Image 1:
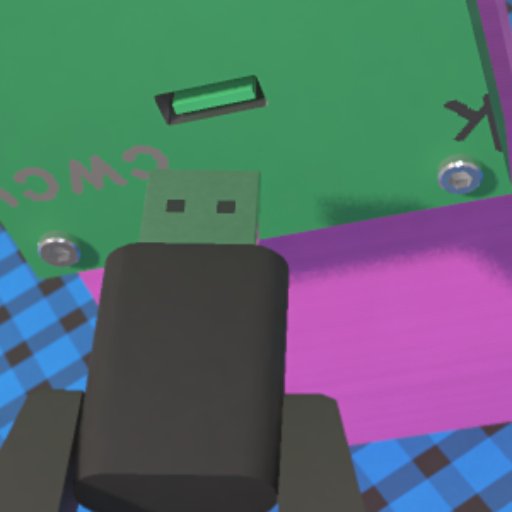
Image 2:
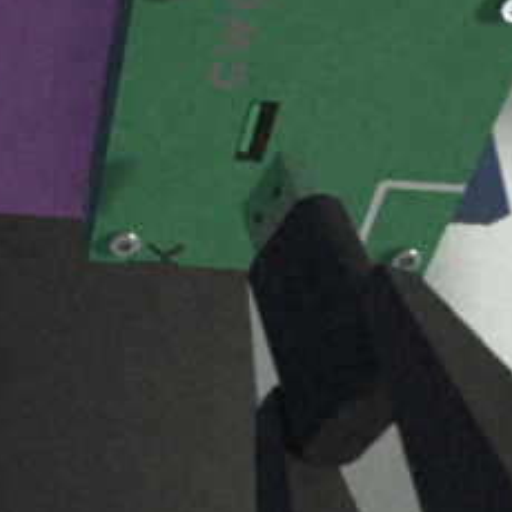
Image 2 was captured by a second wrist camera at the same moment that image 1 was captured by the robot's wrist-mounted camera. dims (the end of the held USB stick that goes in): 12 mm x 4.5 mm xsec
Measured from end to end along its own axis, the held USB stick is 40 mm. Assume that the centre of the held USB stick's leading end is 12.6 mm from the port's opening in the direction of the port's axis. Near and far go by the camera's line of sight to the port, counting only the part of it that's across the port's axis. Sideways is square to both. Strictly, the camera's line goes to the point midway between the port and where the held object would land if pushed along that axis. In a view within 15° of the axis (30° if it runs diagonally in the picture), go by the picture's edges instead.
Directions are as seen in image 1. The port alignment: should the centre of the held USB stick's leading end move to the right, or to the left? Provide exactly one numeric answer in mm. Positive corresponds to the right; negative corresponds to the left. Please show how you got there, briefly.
Tip at [205, 183], port at [210, 100]
Gap along the axis ≈ 12.6 mm
Pushed straight in, it lands at [213, 105]
Its miss has a component of 3.1 px to the right
Scale that way ≈ 8.81 px/mm
Offset = 3.1 / 8.81 = 0.4 mm
=> -0.4
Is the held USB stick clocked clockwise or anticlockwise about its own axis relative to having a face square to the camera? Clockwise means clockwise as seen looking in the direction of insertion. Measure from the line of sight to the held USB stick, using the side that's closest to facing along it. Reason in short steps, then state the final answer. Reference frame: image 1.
Across its tip, its midline runs from [150, 182] to [261, 184]
Square to the camera, that would run from [150, 177] to [261, 189]
So it's rolled about 7° anticlockwise
=> Anticlockwise
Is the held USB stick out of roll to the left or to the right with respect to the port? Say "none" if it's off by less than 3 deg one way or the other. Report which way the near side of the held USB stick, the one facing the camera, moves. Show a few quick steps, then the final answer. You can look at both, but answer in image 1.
Across its tip, its midline runs from [150, 182] to [261, 184]
Matched to the port, that would run from [154, 193] to [258, 173]
So it's rolled about 16° to the right
=> Right
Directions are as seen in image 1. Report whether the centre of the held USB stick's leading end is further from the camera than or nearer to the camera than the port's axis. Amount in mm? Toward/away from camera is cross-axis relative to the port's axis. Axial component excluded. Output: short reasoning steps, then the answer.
Image 1: tip at [205, 183], port at [210, 100]
Image 2: tip at [271, 183], port at [256, 132]
Let g be the gap along the axis, d the offset away from image 1's camera, and s the offset to the right in image 1
s ≈ 0.4 mm
In image 1 it looks 8.9 mm out along the axis: 0.66 g + 0.75 d = 8.9
In image 2 it looks 7.8 mm out along the axis: 0.65 g - 0.61 d + 0.46 s = 7.8
Solving: g = 12.5 mm, d = 0.9 mm
=> Further, 0.9 mm
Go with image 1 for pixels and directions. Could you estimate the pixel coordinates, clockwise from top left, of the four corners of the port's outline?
[152, 95], [255, 74], [268, 105], [167, 126]
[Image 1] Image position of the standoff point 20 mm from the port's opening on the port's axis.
[198, 228]
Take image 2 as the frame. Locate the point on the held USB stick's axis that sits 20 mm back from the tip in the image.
[310, 284]
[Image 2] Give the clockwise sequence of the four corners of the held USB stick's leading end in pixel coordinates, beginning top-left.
[278, 149], [305, 158], [264, 215], [238, 207]
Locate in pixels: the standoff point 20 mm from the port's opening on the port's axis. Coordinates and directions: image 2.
[290, 217]
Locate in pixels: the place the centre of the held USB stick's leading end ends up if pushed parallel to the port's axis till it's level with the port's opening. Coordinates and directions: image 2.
[251, 132]
